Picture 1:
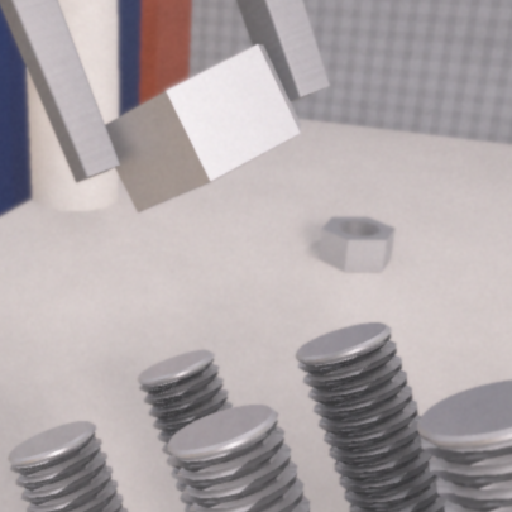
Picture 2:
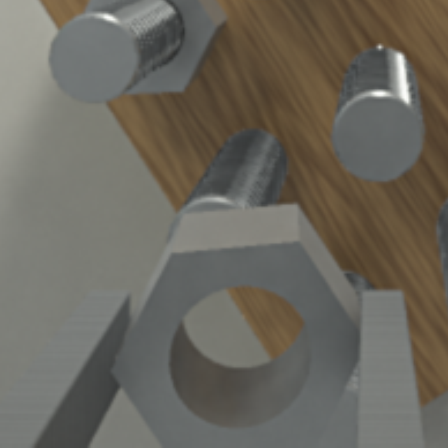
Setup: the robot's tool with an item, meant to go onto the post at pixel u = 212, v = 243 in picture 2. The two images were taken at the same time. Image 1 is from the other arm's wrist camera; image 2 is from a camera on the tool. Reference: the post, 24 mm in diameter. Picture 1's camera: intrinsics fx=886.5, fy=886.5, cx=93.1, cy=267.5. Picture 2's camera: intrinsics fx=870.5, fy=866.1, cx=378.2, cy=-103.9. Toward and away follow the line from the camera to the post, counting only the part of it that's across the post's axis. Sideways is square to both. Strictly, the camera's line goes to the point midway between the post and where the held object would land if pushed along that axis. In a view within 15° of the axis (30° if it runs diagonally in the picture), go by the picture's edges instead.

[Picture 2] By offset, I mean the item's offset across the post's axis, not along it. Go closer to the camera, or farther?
Farther.

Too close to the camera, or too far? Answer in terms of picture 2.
Too close.

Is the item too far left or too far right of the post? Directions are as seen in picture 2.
right

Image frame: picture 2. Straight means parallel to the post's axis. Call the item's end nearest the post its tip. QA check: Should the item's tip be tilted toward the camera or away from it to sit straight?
The tip should be tilted 4° toward the camera.

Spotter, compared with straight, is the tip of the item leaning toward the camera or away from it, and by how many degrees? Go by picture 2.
Away from the camera, 4°

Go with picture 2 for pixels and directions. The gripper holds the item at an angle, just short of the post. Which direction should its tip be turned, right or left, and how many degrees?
Right, 6 degrees

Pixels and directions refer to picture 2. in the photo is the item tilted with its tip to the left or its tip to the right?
left

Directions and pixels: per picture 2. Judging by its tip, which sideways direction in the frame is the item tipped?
Left
